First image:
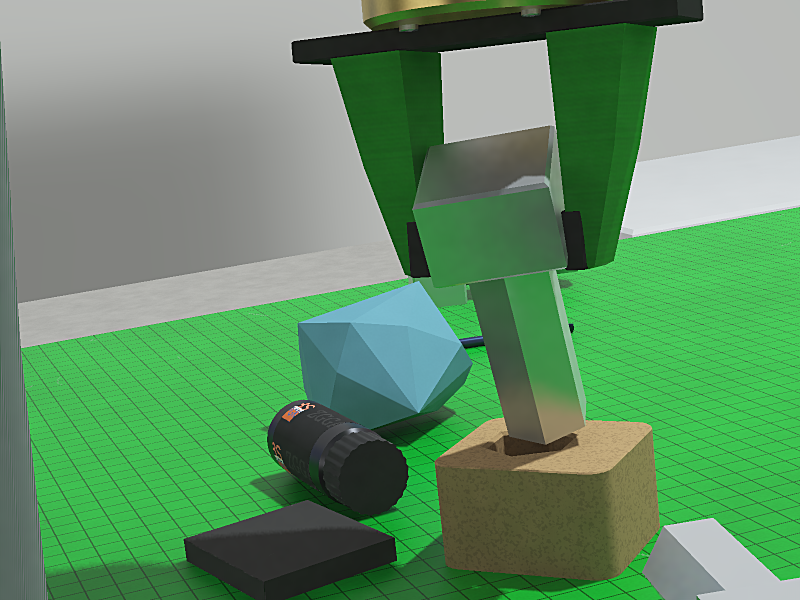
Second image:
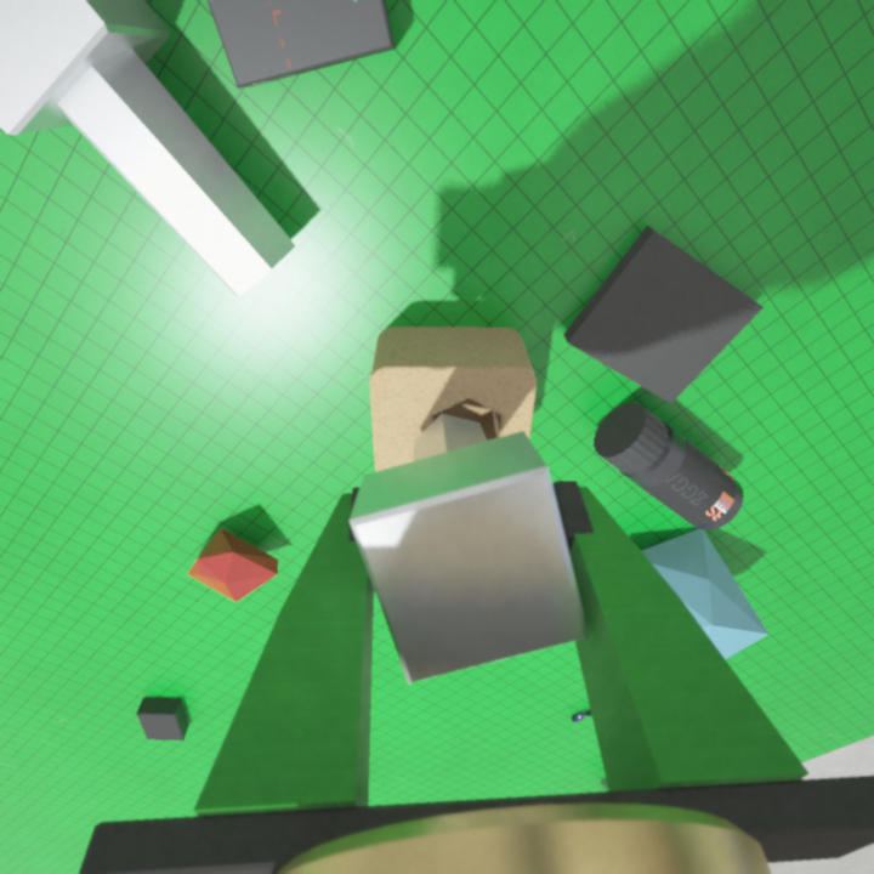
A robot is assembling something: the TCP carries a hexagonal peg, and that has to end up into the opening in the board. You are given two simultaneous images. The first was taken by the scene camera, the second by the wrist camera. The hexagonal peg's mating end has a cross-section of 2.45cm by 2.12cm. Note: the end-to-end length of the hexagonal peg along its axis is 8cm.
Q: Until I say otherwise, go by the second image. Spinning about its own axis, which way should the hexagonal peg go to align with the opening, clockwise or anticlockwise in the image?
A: It should go clockwise.
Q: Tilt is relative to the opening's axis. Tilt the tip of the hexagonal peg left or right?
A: Right
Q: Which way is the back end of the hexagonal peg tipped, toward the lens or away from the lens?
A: Toward the lens
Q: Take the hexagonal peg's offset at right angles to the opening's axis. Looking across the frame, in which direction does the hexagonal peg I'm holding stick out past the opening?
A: To the left.
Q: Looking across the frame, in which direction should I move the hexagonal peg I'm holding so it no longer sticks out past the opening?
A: To the right.
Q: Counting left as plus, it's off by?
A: 5 mm
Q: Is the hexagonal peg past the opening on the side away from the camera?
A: Yes
